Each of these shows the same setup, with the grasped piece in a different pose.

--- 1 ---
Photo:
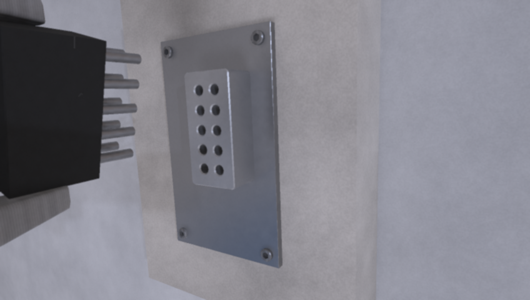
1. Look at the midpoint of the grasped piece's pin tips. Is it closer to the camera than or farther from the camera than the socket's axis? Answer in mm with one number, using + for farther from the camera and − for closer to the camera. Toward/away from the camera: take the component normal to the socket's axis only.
+9.9

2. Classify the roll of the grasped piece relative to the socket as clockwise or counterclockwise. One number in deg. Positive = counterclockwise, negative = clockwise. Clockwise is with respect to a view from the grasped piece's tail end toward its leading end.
-16

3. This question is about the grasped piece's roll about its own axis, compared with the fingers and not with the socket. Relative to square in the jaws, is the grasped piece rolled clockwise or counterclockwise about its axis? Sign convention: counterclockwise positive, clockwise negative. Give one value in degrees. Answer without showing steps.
-16

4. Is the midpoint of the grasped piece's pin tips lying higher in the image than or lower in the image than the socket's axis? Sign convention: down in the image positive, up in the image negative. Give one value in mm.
-12.0

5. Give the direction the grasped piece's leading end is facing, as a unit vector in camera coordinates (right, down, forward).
[0.52, -0.15, 0.84]

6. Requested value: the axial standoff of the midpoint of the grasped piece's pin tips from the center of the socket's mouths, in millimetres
28.1 mm

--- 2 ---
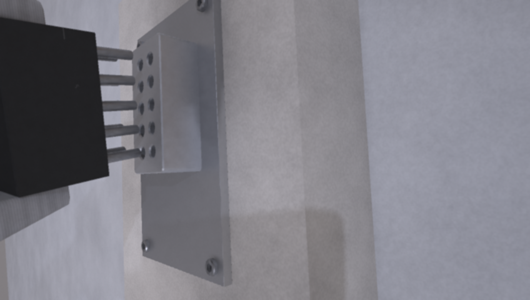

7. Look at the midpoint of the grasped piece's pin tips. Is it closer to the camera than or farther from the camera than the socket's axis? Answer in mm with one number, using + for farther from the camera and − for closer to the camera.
+0.5

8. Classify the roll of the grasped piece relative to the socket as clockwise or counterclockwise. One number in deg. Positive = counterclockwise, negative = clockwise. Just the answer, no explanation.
-10

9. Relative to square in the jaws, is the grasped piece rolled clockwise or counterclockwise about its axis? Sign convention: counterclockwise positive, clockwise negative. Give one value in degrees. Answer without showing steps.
-2

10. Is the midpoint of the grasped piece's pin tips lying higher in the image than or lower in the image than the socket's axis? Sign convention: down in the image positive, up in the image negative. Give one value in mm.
+0.1

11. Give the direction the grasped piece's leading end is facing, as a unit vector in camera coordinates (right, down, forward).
[0.52, -0.15, 0.84]

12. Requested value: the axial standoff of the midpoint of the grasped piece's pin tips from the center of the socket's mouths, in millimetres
6.4 mm

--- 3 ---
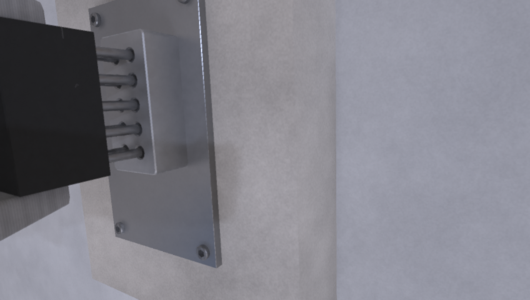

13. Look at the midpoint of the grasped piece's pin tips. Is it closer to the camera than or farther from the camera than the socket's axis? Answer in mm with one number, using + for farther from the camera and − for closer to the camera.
0.0

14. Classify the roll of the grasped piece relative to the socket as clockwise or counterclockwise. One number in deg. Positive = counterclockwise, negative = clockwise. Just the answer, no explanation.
0

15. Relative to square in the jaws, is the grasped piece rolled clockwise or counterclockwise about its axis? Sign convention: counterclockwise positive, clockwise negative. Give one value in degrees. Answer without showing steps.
0

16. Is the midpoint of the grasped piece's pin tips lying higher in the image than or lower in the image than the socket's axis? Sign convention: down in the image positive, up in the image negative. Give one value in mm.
0.0

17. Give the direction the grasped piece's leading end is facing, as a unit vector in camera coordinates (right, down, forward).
[0.52, -0.15, 0.84]

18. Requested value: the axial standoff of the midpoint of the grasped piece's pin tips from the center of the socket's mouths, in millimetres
0.1 mm
